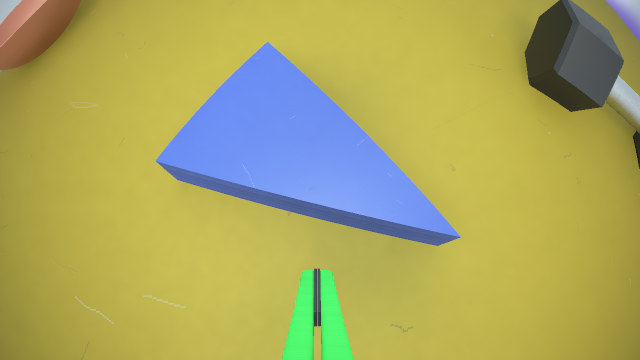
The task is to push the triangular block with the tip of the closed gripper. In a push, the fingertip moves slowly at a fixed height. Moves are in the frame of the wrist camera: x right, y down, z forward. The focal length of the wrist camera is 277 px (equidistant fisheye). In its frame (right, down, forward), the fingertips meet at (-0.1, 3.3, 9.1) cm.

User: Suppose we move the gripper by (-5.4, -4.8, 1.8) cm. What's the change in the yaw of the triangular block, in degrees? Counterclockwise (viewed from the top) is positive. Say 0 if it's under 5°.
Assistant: -15

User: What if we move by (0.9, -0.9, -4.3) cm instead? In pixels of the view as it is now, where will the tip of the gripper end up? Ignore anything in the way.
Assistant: (364, 305)

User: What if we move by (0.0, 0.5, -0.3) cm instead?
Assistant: (317, 291)
